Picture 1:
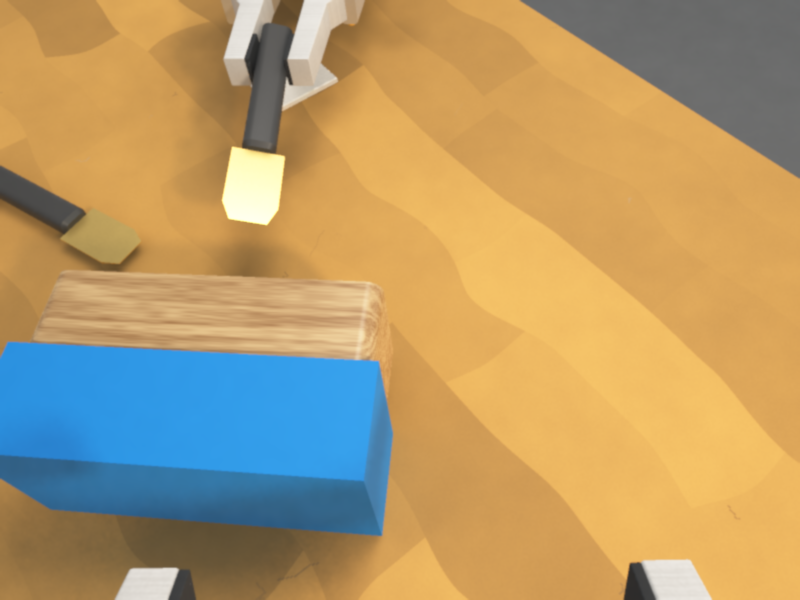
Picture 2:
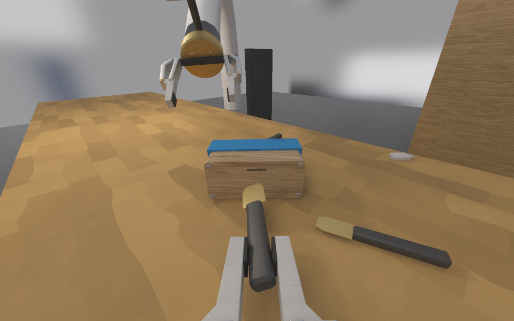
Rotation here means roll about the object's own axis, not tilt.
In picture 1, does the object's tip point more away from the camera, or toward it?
toward

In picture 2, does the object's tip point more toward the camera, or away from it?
away

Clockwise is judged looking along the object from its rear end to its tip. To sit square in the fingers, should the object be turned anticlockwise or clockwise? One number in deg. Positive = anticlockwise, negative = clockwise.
-19

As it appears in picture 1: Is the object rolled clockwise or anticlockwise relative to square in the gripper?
clockwise

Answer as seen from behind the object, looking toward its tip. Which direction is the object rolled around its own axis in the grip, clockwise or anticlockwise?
anticlockwise
